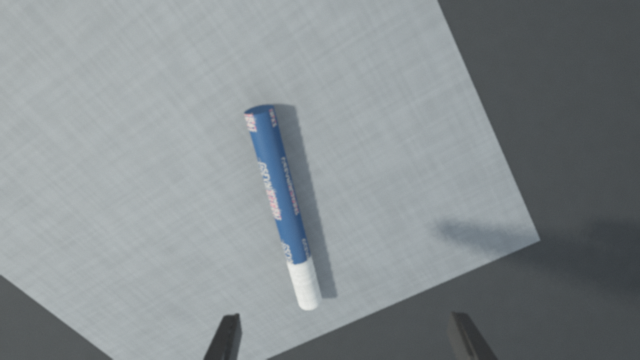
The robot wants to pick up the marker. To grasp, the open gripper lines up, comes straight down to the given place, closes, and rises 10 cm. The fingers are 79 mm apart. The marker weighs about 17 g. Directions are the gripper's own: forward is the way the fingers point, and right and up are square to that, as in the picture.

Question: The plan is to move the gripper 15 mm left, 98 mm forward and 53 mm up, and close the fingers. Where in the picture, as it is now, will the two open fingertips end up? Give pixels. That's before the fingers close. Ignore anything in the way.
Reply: [233, 108] and [380, 107]

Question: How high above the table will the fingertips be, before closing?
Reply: 3 mm

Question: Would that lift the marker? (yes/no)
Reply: yes
